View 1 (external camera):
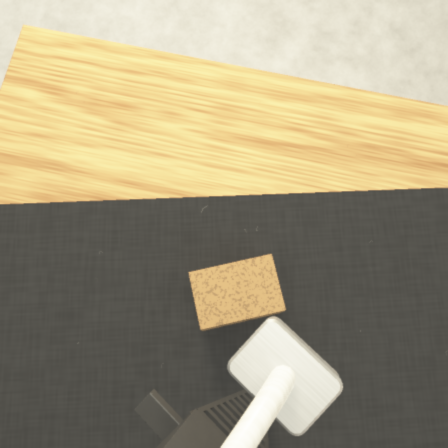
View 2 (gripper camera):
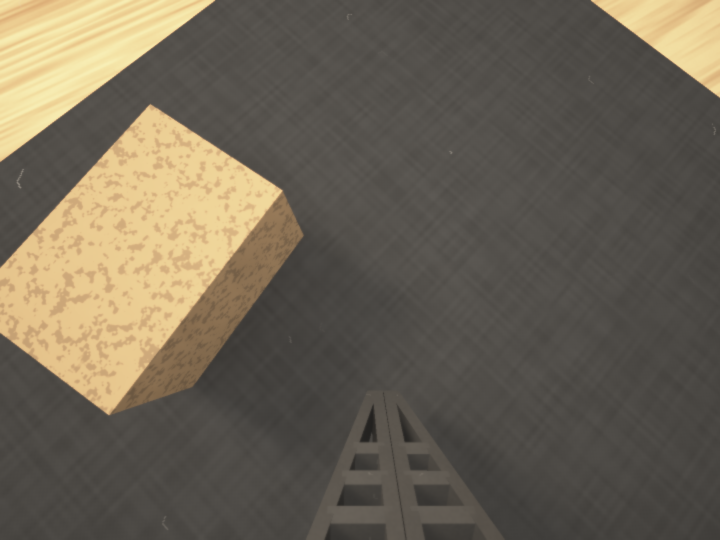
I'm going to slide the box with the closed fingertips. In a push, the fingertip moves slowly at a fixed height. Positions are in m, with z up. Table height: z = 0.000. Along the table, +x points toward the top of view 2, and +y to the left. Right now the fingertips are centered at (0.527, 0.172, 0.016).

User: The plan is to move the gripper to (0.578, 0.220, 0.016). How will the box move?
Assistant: It slides, and turns counterclockwise by about 10° (seen from above).
